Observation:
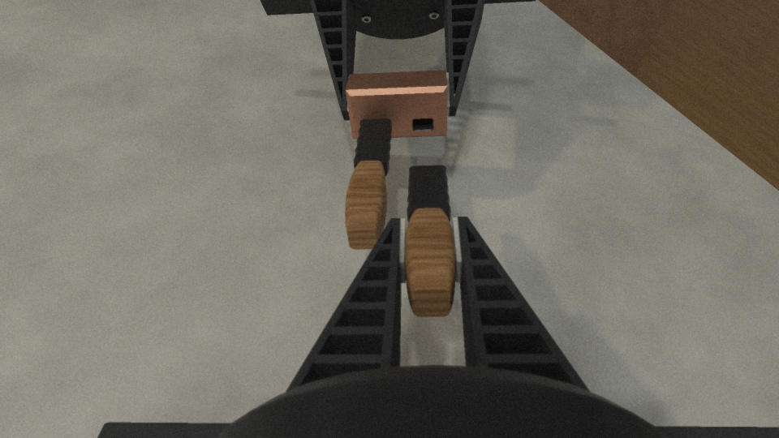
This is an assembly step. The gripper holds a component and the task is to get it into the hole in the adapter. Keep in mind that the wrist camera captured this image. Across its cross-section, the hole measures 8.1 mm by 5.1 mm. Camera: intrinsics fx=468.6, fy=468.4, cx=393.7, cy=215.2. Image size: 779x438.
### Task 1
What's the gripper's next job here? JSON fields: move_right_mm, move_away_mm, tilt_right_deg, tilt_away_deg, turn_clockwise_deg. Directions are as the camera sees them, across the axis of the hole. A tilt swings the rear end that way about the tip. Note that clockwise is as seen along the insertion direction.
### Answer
{"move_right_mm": -1.3, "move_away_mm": -0.2, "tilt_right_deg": 0, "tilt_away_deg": 11, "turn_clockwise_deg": 0}
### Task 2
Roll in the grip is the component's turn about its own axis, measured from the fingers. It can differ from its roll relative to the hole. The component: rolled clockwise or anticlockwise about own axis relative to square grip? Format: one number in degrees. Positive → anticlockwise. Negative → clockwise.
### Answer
0
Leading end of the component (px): (427, 161)
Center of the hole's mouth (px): (423, 124)
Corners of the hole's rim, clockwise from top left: (413, 119), (432, 119), (432, 129), (413, 130)
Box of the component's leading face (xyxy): [417, 156, 436, 166]
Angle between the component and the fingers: 11°
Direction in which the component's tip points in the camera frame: [0.05, -0.52, 0.85]
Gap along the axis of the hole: 26.1 mm
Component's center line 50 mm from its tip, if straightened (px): (430, 260)
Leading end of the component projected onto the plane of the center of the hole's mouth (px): (426, 125)
